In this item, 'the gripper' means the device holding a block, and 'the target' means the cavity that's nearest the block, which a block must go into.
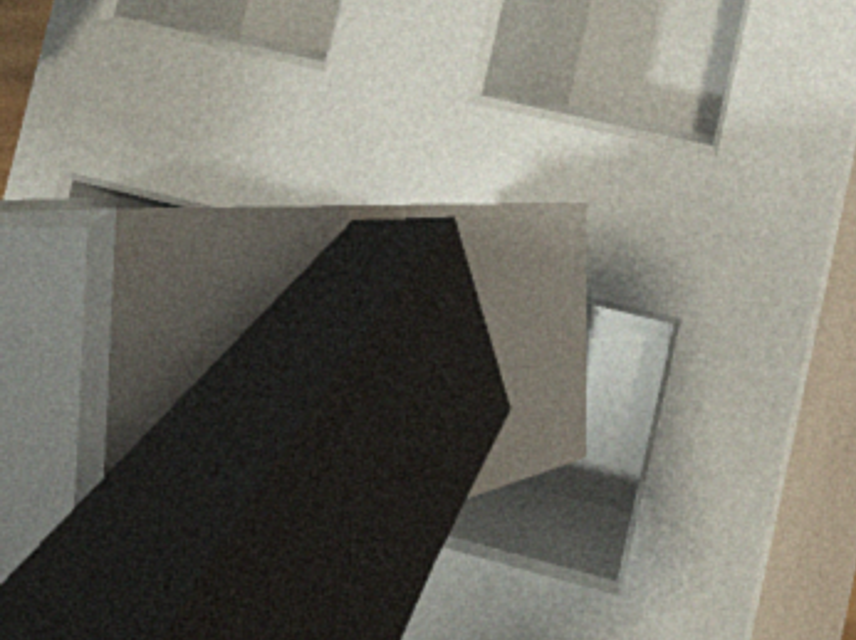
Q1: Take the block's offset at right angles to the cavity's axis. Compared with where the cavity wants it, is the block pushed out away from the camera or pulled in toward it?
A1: Pulled in
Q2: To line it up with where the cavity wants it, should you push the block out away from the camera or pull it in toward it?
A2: Push out
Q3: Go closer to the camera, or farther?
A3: Farther.
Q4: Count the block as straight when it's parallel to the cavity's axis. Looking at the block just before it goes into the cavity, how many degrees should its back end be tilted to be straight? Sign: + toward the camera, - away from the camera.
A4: +6°
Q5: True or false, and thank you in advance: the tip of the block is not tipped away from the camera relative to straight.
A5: True
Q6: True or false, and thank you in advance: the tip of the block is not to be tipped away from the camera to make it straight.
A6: False
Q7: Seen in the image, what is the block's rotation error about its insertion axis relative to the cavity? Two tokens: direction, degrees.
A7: anticlockwise 14
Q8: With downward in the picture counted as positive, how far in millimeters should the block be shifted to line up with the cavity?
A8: +8 mm
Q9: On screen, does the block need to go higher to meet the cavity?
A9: No
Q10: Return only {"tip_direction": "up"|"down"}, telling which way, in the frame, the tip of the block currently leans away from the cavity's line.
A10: {"tip_direction": "down"}
